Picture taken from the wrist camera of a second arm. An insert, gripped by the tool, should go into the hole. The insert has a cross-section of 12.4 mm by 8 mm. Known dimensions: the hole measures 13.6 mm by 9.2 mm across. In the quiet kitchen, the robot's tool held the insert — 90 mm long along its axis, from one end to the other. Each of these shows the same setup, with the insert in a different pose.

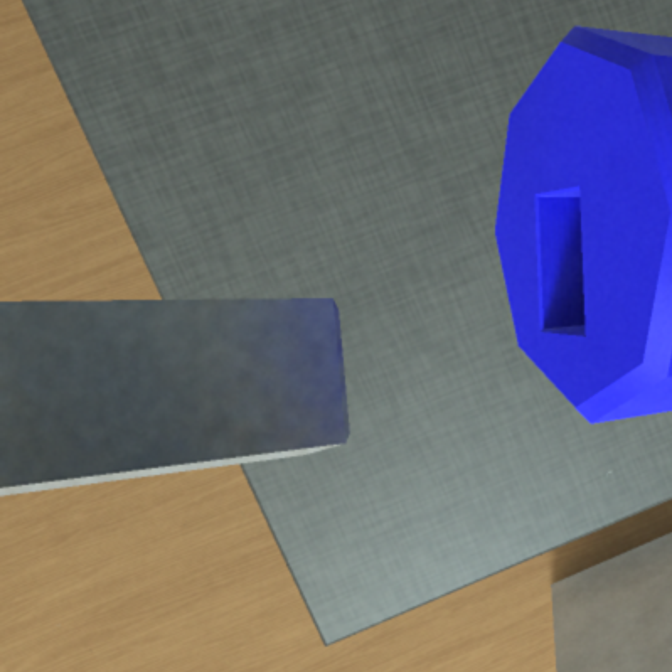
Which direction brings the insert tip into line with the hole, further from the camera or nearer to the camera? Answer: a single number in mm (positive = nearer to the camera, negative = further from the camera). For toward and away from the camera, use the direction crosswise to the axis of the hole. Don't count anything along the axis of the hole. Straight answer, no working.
+4
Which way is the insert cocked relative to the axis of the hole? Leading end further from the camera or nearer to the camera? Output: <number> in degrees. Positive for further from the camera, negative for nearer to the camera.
+12.2
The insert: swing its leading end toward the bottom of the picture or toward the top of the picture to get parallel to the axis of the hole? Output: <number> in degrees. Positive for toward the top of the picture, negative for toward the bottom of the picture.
+2.5

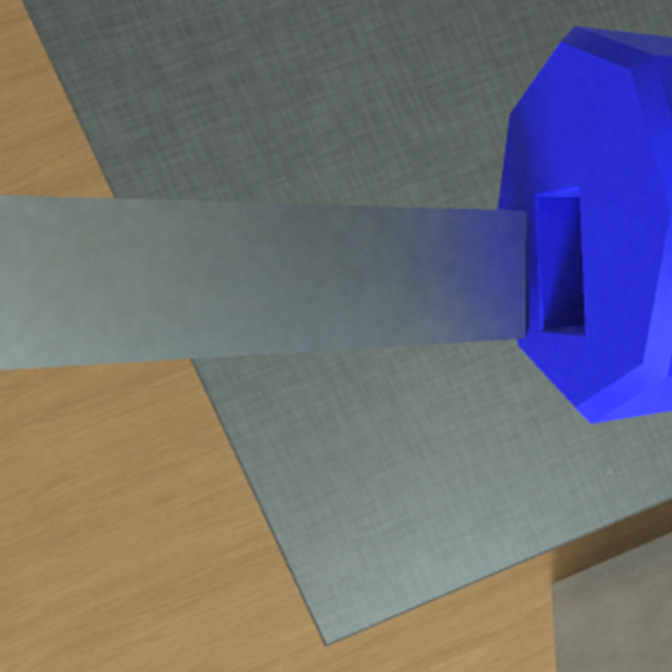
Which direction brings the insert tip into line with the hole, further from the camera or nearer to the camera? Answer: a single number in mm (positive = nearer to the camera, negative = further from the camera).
+4
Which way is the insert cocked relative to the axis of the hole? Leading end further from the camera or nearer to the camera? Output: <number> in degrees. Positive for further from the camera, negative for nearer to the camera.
+1.2
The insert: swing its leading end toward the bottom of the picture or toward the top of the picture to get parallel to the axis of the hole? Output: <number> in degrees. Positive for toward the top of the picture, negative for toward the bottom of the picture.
+2.0

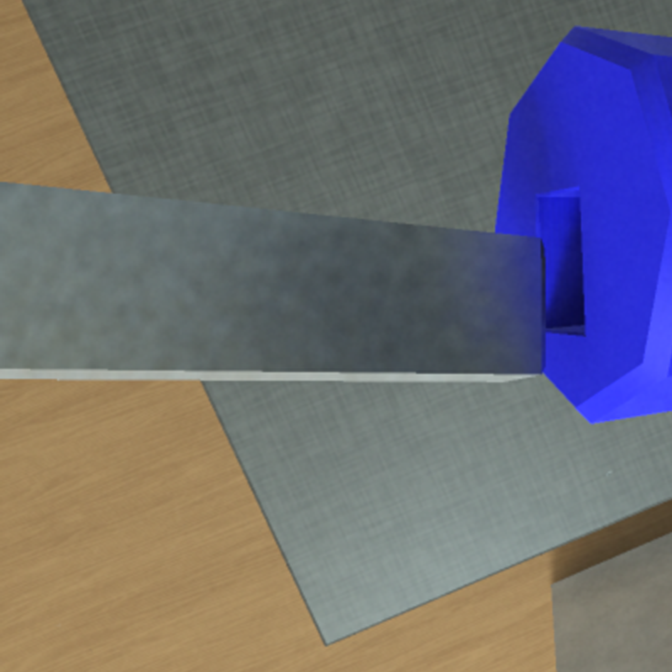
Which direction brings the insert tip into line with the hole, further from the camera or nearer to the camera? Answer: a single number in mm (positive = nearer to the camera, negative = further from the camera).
-2
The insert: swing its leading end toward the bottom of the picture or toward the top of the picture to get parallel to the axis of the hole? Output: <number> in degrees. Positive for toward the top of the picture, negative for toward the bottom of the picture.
+6.9

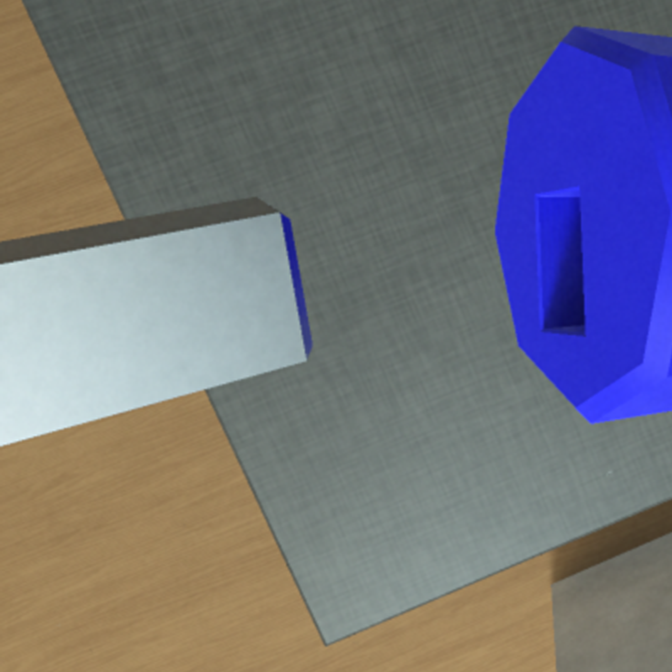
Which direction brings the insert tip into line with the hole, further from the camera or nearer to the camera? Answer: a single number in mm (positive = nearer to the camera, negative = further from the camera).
0
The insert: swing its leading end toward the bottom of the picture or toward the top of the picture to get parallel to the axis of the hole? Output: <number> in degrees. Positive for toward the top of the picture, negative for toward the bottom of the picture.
-10.7
